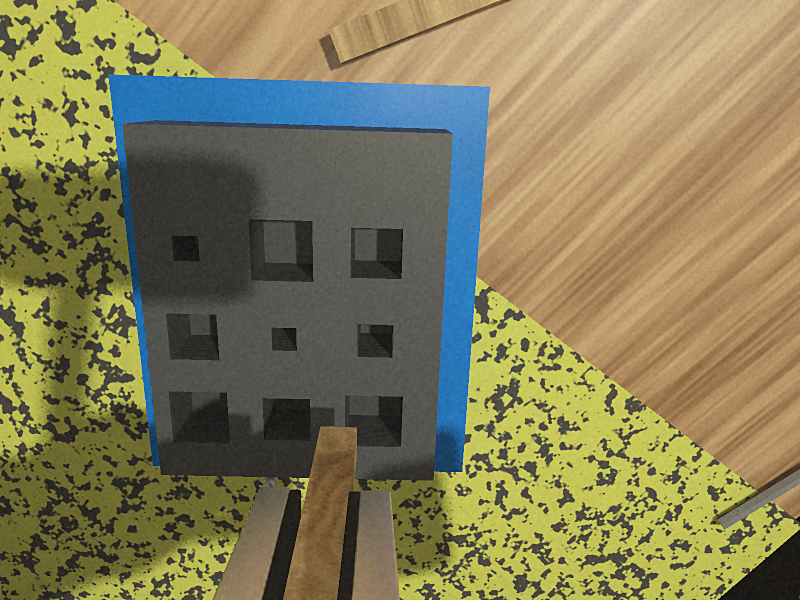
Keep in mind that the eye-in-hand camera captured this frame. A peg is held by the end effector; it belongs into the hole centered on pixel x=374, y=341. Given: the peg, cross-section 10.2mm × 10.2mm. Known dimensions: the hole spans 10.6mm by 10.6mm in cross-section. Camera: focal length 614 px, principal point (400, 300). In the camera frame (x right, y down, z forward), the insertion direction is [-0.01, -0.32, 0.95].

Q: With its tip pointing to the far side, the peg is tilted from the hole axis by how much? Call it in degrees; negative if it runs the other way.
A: 0
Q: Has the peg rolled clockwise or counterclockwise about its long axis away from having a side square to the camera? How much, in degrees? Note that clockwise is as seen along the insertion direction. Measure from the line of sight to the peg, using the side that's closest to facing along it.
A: 7° counterclockwise
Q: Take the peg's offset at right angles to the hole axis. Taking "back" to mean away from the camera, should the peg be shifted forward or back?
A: forward
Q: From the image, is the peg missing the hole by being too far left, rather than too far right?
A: Yes
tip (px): (338, 442)
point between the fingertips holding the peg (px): (324, 528)
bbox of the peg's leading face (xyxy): [320, 426, 357, 459]
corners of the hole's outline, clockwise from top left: (357, 324), (392, 325), (392, 358), (357, 357)
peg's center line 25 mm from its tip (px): (330, 498)
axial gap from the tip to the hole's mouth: 20.9 mm
